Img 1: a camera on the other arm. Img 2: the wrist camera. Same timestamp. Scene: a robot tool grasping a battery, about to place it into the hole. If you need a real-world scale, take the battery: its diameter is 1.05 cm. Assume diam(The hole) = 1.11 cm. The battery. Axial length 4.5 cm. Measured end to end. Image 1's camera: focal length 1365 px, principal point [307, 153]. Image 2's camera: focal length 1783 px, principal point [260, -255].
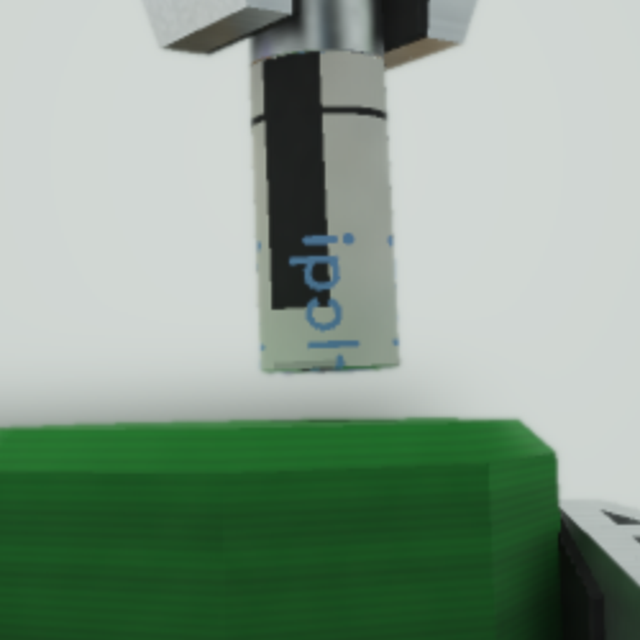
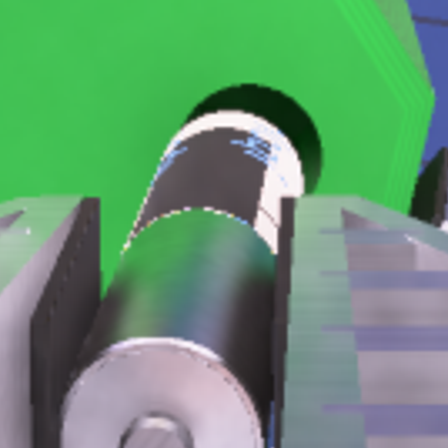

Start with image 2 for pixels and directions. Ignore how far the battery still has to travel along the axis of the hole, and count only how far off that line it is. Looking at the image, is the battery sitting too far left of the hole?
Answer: Yes
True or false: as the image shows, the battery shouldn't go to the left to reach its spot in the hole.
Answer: True
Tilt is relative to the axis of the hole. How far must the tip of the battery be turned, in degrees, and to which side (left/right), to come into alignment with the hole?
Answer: 2 degrees, left
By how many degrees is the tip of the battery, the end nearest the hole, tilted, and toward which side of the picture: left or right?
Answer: 2° to the right
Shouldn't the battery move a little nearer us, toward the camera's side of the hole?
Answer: Yes
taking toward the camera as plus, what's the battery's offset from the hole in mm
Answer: -1 mm
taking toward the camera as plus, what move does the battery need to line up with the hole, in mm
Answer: +1 mm
